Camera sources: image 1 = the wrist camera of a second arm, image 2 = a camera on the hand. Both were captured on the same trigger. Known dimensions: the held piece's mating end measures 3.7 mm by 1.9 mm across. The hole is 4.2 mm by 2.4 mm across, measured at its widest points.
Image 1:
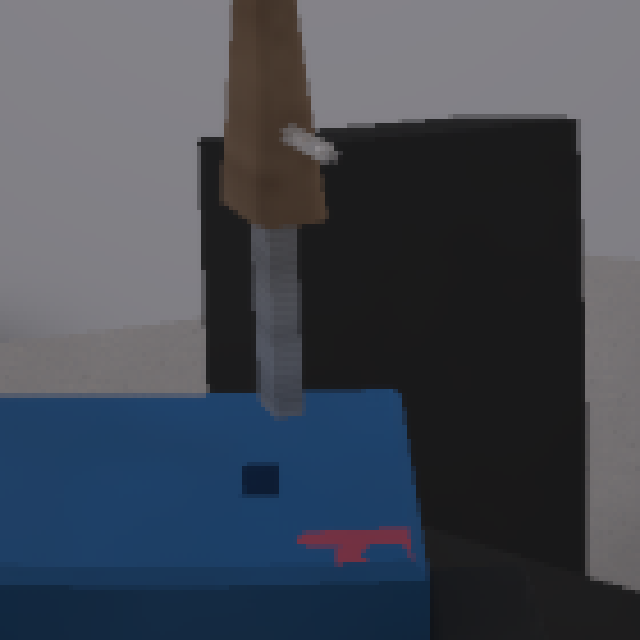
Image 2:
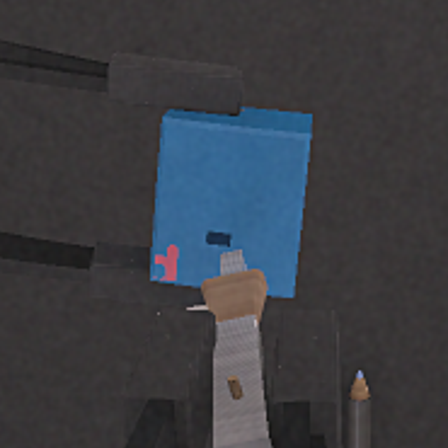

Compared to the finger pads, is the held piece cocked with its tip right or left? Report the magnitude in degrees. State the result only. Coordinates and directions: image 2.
Left, 7 degrees
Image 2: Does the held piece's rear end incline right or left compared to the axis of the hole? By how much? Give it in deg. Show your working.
Tip at (232,256)
50 mm back along its center line: (241,406)
If it were straight, that would be at (188,403)
The difference has a component of 51.1 px right
At about 8.98 px/mm, that's 51.1 / 8.98 = 5.7 mm
Its rear end leans asin(5.7 / 50) = 7° that way, so its tip points left
So: Right, 7 degrees
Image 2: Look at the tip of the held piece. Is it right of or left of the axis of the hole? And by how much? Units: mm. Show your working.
Tip at (232,256), hole at (218,238)
Gap along the axis ≈ 3.8 mm
Pushed straight in, it lands at (234,248)
Its miss has a component of 18.8 px right
Scale that way ≈ 5.9 px/mm
Offset = 18.8 / 5.9 = 3.2 mm
So: Right, 3.2 mm
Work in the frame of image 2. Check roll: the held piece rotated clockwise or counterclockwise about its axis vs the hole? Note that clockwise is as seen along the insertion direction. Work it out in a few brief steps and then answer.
Across its tip, its midline runs from (221,258) to (243,254)
Matched to the hole, that would run from (221,255) to (243,257)
So it's rolled about 19° counterclockwise
So: Counterclockwise
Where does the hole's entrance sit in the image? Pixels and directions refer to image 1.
(260,480)
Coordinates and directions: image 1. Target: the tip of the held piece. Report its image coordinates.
(281,408)
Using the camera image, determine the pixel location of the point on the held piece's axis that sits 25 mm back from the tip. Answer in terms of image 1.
(265,37)
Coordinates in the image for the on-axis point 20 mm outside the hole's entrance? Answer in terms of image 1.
(247,197)
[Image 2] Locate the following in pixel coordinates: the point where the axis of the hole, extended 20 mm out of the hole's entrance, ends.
(202,281)
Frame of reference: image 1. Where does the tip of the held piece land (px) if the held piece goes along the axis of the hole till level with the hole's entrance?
(283,458)
